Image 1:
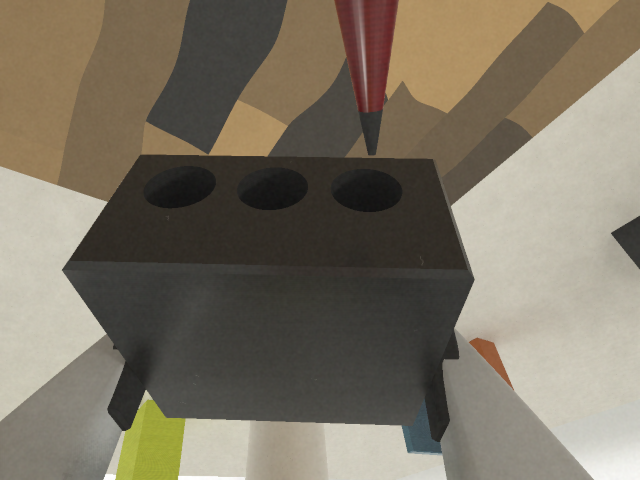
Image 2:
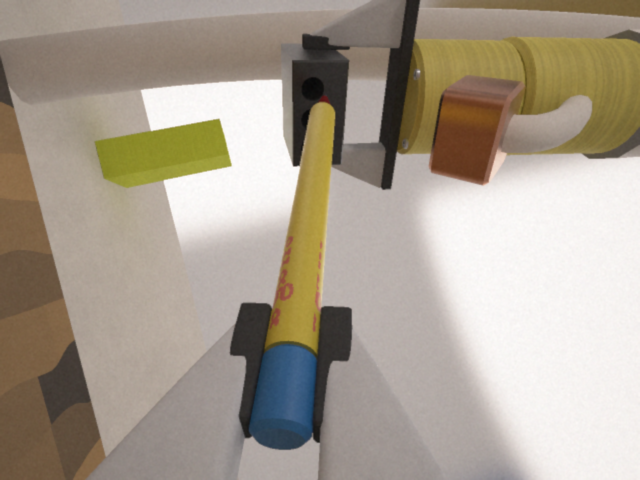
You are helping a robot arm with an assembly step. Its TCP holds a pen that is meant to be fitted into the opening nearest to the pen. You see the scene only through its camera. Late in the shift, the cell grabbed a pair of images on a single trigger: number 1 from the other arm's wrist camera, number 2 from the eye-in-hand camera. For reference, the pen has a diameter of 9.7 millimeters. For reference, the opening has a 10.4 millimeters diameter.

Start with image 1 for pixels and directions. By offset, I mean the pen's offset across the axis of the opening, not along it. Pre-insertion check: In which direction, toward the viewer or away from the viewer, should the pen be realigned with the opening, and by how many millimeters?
Away from the viewer, 4 mm
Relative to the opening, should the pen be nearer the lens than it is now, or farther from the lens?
Farther
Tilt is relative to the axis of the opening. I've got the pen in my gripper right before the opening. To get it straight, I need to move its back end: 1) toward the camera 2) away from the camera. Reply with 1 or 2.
1
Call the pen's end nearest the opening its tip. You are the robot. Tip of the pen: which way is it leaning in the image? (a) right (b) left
a
